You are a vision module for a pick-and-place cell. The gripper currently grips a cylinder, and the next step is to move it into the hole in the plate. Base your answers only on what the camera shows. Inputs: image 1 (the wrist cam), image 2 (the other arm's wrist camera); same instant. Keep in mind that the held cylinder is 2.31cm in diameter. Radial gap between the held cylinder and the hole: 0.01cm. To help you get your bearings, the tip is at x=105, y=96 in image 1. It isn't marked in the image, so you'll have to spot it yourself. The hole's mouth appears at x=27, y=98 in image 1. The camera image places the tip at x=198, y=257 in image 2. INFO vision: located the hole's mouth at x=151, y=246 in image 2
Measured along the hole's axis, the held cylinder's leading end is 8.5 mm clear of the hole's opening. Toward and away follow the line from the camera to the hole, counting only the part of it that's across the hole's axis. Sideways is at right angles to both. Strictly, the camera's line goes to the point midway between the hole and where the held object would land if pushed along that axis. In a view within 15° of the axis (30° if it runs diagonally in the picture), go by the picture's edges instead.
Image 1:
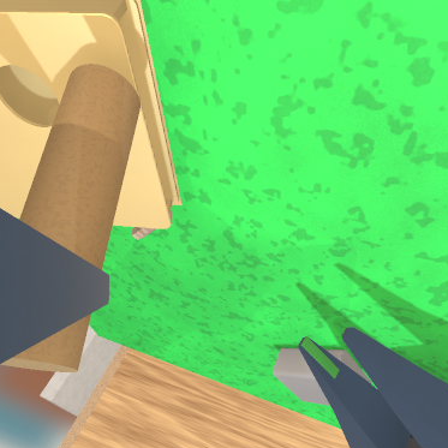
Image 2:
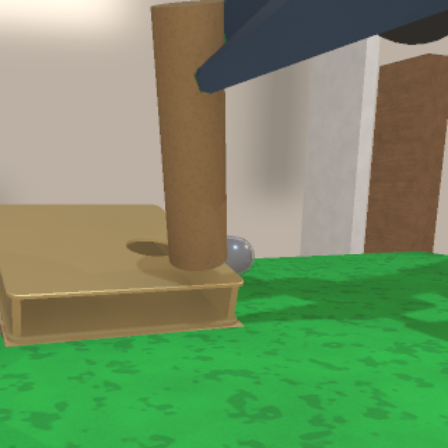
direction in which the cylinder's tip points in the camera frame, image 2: [0.08, 0.85, 0.52]
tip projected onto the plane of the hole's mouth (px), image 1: x=113, y=83
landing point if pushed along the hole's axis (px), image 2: x=195, y=277
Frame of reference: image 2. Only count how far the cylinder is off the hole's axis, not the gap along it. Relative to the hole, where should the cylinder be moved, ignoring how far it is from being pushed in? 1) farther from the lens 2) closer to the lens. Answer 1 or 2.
1
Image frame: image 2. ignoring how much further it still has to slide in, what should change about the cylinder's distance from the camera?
make it farther
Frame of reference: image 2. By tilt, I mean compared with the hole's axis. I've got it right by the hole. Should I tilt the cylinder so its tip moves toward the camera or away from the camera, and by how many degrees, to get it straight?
Tip toward the camera, 6°
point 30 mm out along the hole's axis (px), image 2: x=157, y=180
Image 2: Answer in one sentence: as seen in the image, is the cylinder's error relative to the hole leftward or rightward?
Its error is rightward.
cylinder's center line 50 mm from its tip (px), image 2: x=192, y=129
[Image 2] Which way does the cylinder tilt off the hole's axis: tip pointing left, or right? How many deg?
right, 10°
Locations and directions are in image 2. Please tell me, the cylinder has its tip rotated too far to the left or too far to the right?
Too far to the right.
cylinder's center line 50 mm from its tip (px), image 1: x=68, y=226
